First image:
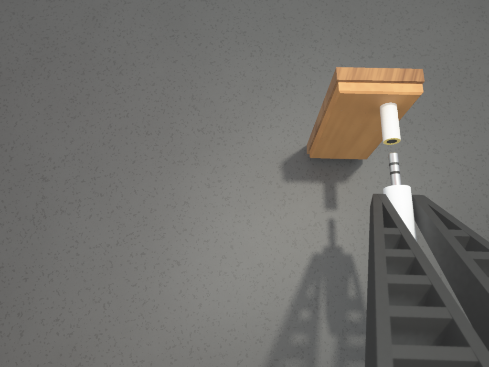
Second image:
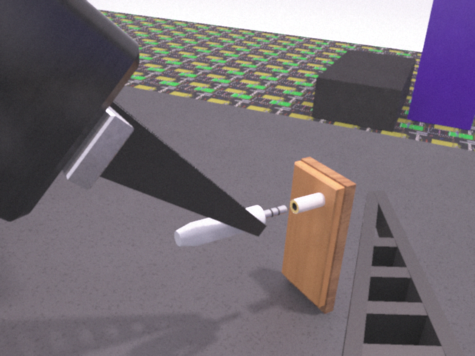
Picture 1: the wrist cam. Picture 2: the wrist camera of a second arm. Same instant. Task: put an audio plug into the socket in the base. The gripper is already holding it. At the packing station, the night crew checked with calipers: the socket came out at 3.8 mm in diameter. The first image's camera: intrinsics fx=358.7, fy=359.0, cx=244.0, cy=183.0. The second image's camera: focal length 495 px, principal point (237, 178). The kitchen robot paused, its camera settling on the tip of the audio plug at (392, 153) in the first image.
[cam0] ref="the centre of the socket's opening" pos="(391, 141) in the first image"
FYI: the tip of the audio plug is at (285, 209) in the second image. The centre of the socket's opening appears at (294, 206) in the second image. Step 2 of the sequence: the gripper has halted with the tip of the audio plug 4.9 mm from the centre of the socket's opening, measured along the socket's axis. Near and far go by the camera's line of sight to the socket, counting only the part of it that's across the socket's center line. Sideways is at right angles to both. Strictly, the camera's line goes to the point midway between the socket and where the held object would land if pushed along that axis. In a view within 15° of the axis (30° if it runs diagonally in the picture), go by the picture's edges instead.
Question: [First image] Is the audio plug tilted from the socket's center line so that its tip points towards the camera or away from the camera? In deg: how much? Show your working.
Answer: If it were straight, the audio plug would be seen about 68° from end-on
It's seen about 68° from end-on
Its back end leans 68 - 68 = 0°
Answer: 0°
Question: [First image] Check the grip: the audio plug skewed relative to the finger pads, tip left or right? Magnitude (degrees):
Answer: 0°
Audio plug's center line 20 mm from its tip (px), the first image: (398, 204)
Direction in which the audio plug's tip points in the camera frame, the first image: [0.03, -0.95, 0.31]
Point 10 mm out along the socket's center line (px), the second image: (276, 211)
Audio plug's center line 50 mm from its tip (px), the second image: (182, 237)
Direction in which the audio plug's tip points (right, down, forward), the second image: [0.85, -0.19, 0.49]
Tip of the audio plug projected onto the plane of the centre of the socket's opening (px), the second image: (294, 206)
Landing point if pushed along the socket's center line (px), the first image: (391, 141)
